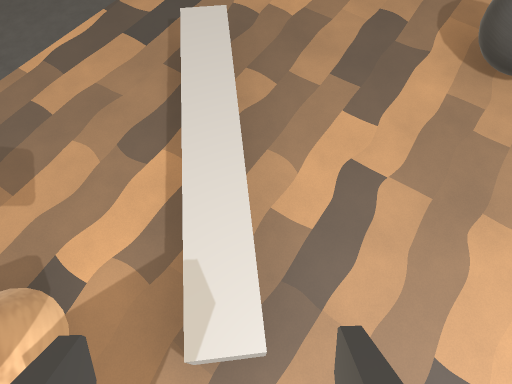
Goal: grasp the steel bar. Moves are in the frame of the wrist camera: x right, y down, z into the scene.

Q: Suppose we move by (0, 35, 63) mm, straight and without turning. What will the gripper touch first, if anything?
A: Nothing
